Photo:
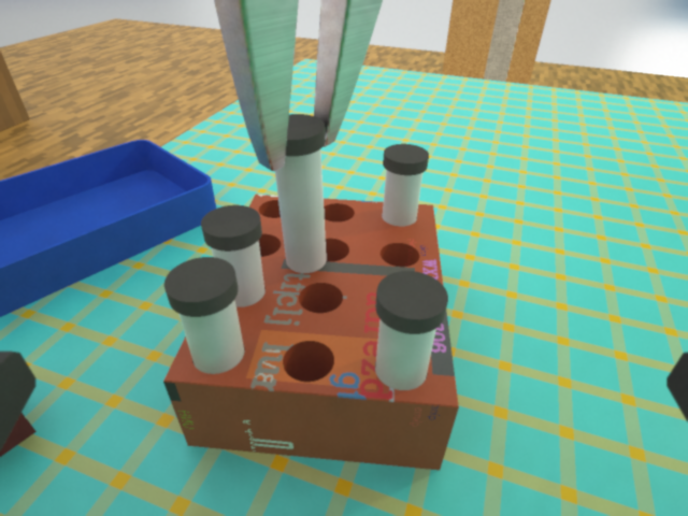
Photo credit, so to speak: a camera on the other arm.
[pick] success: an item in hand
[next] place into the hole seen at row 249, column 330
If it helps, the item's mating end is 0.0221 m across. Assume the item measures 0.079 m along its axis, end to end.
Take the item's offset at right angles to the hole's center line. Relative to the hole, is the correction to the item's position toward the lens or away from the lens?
Away from the lens

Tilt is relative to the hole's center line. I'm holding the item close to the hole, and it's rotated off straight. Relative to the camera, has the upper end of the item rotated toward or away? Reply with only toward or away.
toward

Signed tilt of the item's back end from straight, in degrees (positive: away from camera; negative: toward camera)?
-3°

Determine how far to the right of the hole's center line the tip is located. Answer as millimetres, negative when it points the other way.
-13.5

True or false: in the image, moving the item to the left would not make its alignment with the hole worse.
False

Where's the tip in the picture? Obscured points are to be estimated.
(306, 260)

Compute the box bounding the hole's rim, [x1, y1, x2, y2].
[310, 238, 349, 261]

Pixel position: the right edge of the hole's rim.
(349, 249)

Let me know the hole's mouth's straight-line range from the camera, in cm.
25.8 cm

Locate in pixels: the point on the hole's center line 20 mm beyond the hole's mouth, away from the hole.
(329, 220)

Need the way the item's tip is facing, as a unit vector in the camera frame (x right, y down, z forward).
[0.01, 0.76, 0.65]

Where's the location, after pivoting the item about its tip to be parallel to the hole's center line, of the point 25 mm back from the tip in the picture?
(304, 223)

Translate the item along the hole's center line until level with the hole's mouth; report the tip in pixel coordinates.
(306, 263)
